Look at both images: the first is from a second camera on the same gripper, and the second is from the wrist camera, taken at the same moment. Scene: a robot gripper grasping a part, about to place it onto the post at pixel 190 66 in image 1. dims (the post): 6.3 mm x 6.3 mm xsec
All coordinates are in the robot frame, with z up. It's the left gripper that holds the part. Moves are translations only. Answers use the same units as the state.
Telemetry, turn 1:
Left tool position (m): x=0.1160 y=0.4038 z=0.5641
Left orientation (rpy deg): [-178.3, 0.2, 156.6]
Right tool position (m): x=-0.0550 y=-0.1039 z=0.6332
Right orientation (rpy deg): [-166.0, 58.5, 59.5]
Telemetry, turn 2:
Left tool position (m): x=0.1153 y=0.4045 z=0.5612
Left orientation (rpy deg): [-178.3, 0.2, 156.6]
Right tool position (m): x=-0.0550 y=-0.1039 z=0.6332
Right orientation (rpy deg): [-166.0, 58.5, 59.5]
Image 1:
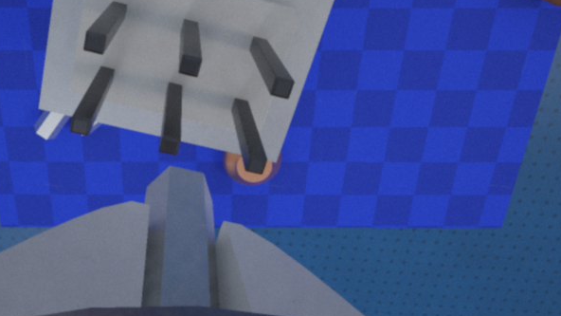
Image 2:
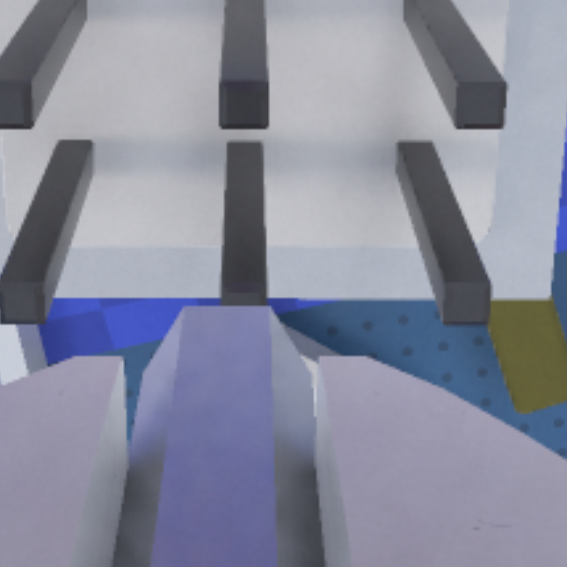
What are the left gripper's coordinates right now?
x=0.1153 y=0.4045 z=0.5612
